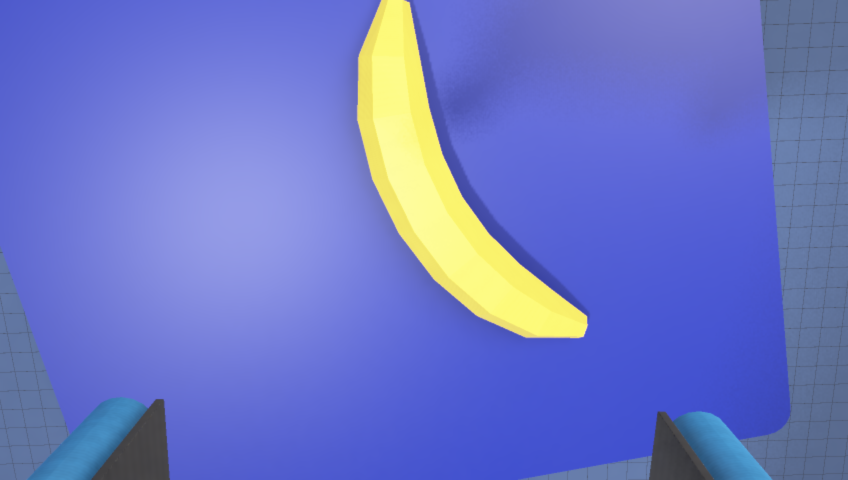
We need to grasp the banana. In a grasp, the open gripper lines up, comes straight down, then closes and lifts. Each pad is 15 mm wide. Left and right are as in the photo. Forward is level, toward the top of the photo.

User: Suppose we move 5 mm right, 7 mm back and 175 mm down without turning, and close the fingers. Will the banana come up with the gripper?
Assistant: Yes

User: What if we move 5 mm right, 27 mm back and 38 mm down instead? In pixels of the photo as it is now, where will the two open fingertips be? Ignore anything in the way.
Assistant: (260, 459) and (609, 467)

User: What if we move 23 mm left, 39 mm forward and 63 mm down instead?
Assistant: (150, 154) and (482, 164)

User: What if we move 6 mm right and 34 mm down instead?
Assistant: (255, 354) and (628, 364)

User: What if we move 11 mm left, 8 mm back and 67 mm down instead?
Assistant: (220, 331) and (522, 339)

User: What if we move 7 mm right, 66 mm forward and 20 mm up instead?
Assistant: (113, 8) and (821, 30)
